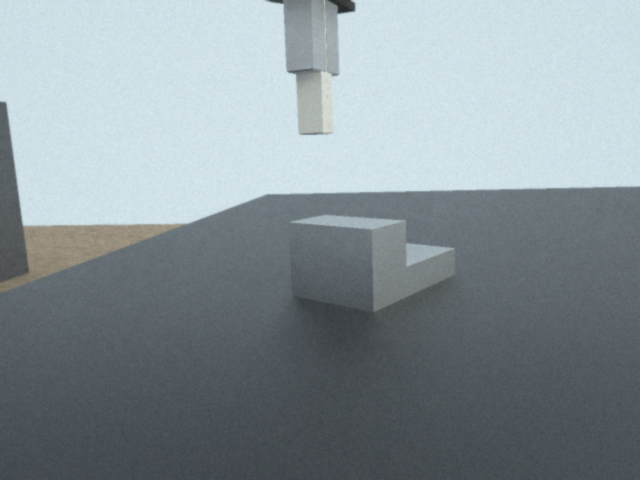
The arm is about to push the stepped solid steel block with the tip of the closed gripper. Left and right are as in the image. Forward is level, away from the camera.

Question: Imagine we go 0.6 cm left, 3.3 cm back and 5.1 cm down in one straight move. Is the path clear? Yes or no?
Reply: Yes
